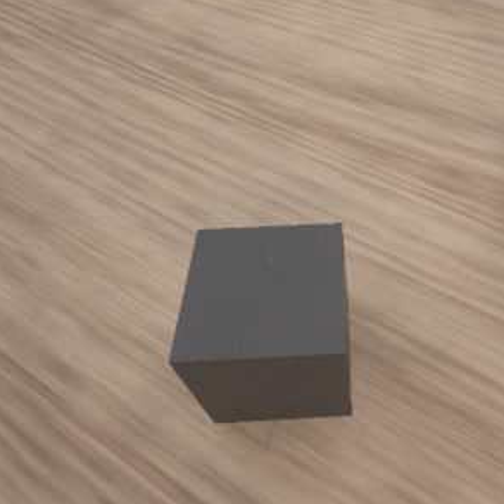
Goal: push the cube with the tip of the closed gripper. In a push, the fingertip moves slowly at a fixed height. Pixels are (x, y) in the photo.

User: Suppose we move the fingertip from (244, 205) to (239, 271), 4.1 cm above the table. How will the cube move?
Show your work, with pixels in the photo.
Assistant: In the photo, it goes mostly down.
The center of mass is at (277, 325). Projected to the push's height, it's at (268, 298).
The push's line passes left of the center of mass.
Pushing down, left of the center of mass, turns it counterclockwise.
Answer: It slides, and turns counterclockwise by about 10° (seen from above).
